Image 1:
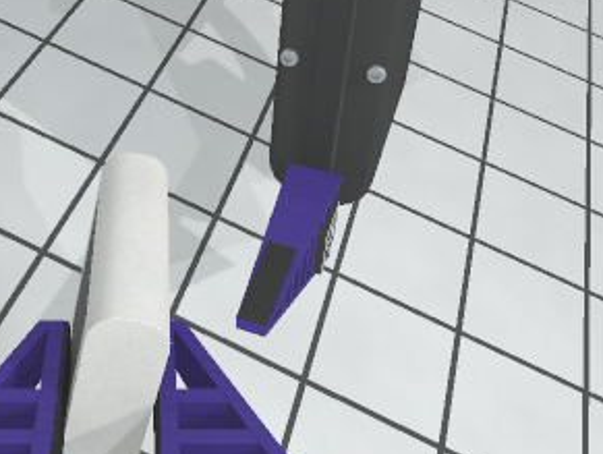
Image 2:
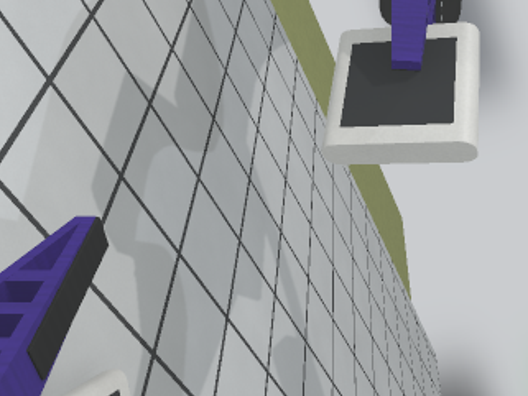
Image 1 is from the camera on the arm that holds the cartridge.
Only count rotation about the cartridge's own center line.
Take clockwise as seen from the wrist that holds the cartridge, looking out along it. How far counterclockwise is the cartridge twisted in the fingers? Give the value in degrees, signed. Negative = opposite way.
-11

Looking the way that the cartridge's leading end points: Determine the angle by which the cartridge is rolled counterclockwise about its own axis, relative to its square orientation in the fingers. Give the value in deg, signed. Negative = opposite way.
-11

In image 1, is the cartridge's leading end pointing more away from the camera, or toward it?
away
